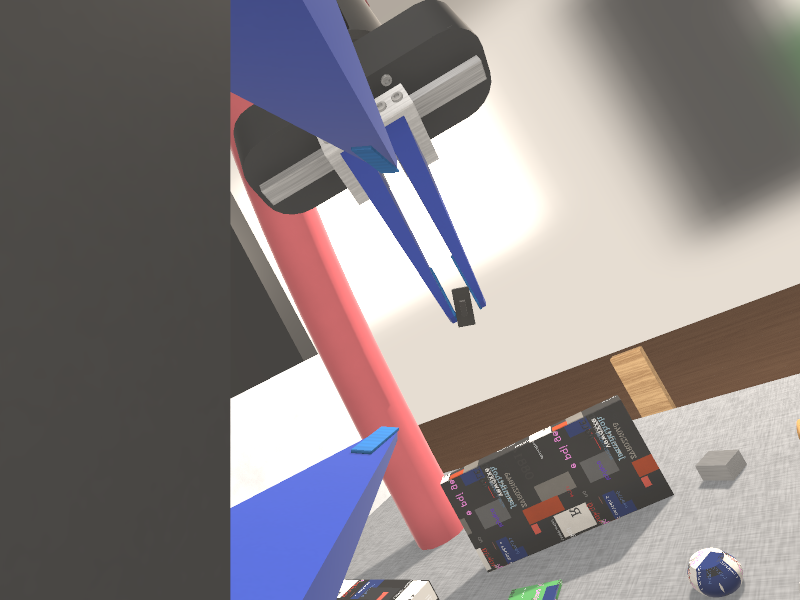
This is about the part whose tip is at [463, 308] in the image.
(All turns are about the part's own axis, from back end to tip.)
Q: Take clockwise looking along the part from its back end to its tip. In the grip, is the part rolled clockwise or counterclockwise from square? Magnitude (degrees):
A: 18.1 degrees counterclockwise
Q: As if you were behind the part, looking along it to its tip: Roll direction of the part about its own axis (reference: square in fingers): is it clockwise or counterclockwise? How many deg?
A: 18.1 degrees counterclockwise
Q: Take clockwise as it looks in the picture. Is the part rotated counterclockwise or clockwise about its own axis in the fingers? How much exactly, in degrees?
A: 18.1 degrees clockwise
